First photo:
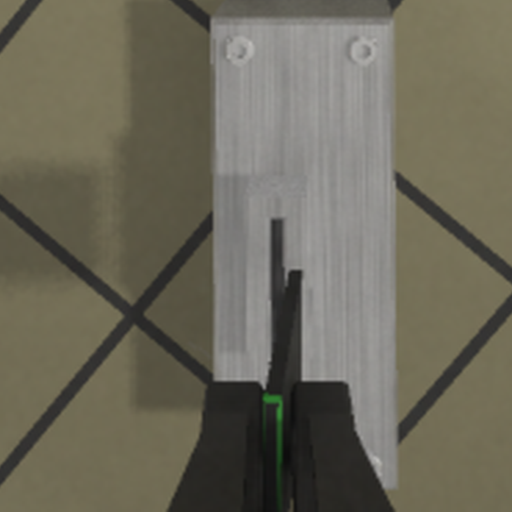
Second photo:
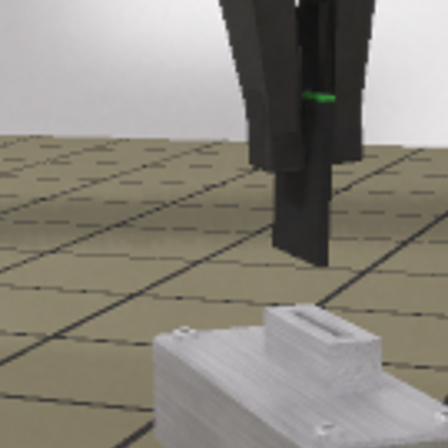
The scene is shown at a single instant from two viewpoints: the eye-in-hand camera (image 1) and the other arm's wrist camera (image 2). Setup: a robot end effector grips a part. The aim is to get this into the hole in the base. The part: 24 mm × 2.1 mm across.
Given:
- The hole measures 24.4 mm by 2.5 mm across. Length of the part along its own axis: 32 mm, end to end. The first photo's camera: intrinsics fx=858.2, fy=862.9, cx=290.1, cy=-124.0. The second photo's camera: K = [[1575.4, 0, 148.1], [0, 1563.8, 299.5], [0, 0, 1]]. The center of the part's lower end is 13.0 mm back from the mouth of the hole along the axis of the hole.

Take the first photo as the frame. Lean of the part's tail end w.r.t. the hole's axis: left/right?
left
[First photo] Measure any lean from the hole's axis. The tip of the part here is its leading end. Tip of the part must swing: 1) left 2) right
1
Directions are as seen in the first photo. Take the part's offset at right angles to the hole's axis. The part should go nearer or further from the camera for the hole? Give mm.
Nearer, 1 mm.
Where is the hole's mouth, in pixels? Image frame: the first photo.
(277, 291)
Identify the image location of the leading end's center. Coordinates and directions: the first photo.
(295, 345)
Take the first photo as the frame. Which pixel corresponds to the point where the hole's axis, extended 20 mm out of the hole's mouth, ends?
(267, 359)
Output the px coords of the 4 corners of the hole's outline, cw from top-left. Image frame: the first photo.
(269, 220), (283, 220), (285, 361), (270, 360)
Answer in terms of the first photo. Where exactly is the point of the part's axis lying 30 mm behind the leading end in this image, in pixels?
(272, 486)
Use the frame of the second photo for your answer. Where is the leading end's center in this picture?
(299, 257)
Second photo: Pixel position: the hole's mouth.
(320, 323)
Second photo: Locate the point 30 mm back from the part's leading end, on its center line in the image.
(305, 101)
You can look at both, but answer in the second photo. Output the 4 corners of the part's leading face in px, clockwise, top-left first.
(272, 247), (282, 247), (328, 267), (317, 268)
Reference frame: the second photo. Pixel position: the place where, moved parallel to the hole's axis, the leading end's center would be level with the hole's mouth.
(299, 322)
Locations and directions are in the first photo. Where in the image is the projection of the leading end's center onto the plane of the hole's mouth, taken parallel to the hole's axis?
(298, 301)
